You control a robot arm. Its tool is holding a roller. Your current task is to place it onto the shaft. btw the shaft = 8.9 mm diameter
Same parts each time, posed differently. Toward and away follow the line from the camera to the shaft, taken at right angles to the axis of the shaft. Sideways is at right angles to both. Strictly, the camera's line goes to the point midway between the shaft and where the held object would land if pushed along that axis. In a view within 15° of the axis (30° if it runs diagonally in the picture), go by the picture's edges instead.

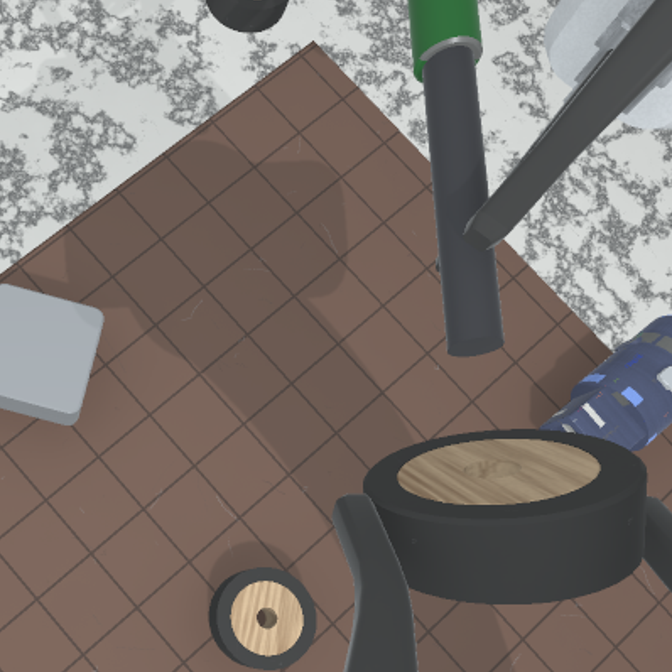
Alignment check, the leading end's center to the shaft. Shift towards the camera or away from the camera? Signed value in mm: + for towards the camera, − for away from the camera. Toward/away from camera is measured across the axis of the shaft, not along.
9.0
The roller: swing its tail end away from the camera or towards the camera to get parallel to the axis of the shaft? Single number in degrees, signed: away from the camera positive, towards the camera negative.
-33.8
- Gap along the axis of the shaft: 20.2 mm

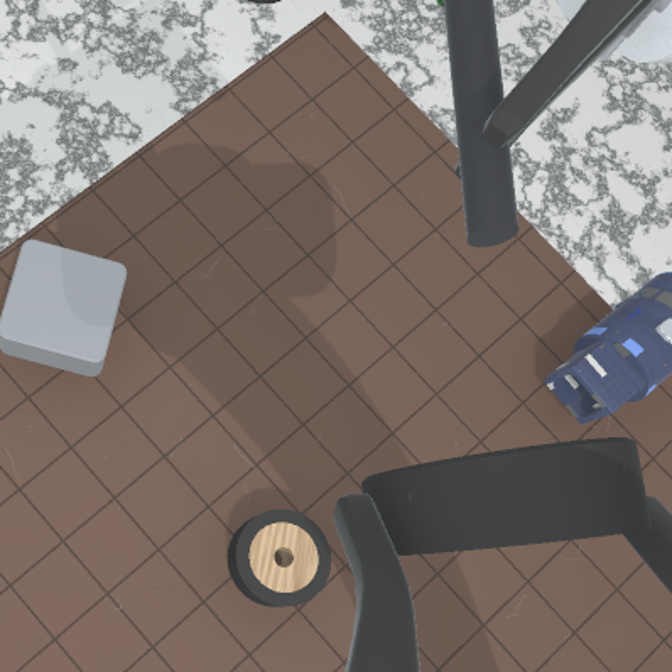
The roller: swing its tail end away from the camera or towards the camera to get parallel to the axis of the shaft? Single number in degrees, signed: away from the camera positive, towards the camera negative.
-8.6
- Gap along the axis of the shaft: 45.4 mm

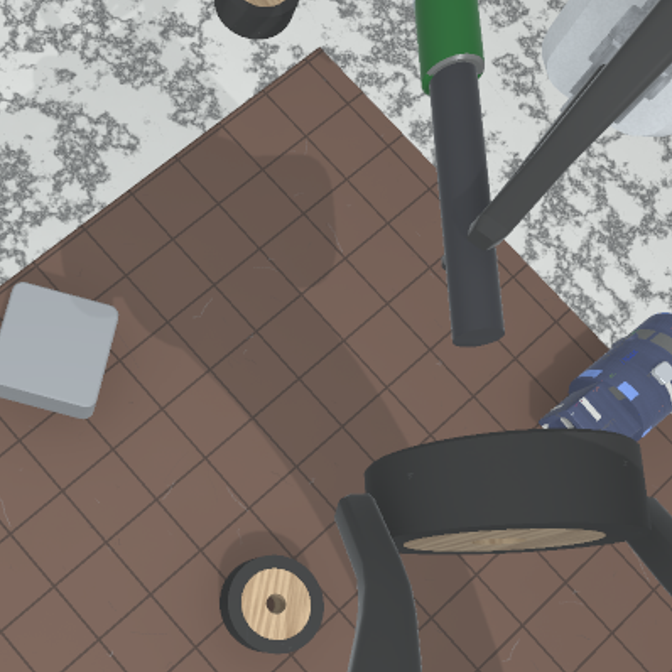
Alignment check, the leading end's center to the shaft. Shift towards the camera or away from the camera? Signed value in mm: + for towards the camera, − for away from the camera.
0.0
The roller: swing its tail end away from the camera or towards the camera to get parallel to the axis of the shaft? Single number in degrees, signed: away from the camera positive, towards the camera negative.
0.0
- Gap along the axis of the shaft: 24.3 mm

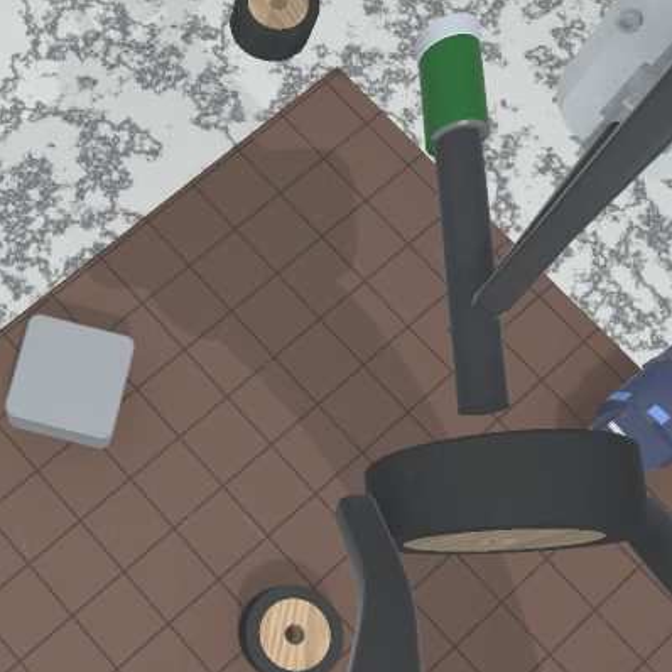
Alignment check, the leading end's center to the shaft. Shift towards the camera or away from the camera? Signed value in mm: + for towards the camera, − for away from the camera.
-1.5
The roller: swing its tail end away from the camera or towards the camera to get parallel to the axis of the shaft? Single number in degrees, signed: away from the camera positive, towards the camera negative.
0.0
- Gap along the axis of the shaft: 10.6 mm

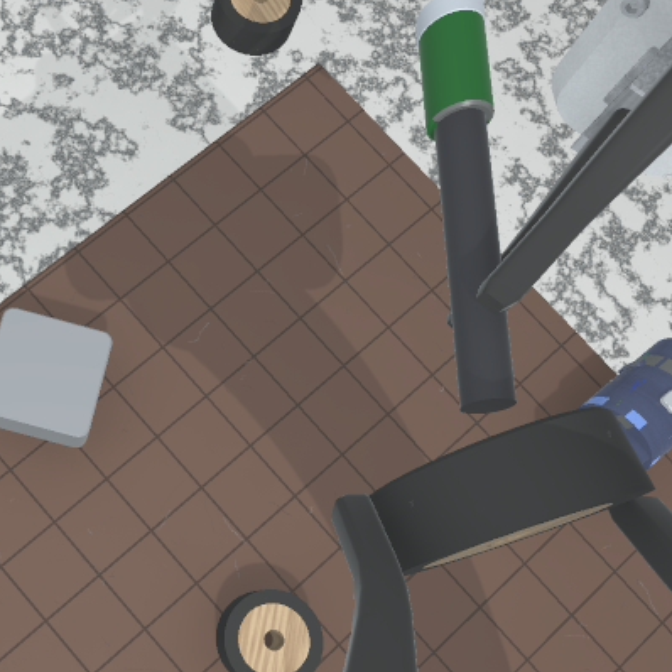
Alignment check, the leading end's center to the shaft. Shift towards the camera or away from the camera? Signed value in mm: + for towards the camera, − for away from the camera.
6.6
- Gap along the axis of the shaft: 8.6 mm
